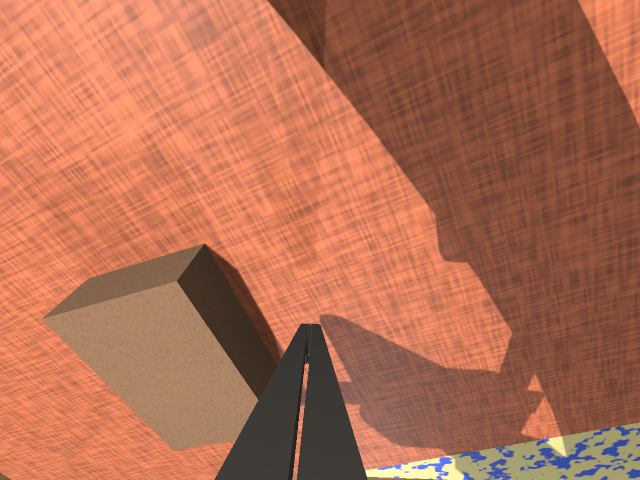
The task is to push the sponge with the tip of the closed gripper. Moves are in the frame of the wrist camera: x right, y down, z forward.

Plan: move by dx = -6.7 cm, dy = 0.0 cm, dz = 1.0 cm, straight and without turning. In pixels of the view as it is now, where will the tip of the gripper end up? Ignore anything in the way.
(180, 321)

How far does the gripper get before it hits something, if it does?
About 2.8 cm

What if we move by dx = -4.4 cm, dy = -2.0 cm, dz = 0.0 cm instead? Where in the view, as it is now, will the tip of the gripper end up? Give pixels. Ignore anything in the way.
(217, 286)

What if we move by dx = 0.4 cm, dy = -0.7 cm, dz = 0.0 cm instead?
(320, 313)
